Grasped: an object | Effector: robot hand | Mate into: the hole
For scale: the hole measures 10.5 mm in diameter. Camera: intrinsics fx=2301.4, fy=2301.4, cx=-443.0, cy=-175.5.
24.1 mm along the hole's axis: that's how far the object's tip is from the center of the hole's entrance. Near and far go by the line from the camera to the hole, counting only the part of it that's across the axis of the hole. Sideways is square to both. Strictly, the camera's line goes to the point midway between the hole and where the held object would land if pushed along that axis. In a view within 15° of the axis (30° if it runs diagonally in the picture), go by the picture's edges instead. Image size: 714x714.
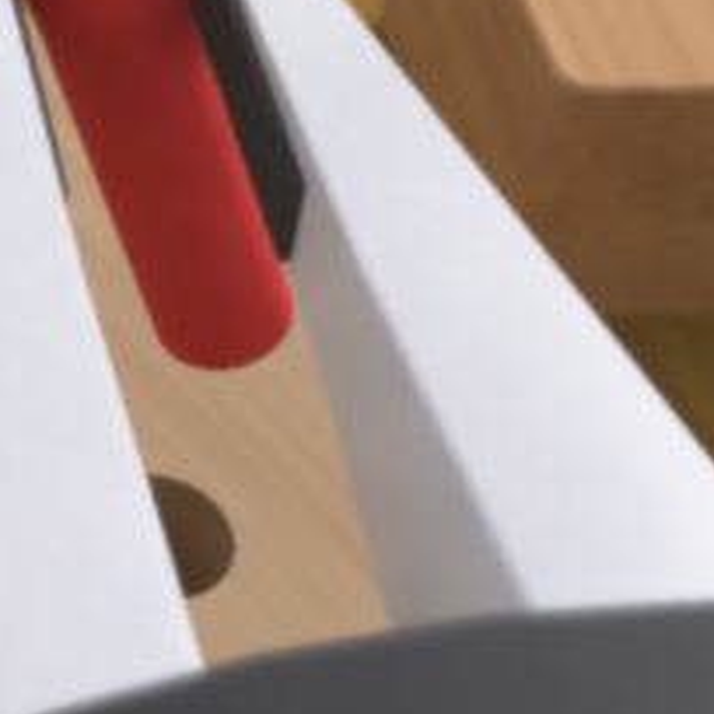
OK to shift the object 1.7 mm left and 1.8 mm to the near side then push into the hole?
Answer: No. That move goes the wrong way. Swing the object's upper end 19° right and 8° to the far side, pivoting on its tip. Move the object 1.7 mm left and 1.8 mm to the far side. Then guide it straight in.
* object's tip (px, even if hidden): x=227, y=324
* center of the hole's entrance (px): x=158, y=534
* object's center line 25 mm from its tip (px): x=127, y=48
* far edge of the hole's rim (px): x=169, y=476
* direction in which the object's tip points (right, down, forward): [0.38, 0.74, 0.55]
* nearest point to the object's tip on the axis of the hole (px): x=203, y=297
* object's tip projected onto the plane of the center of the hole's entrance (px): x=179, y=562
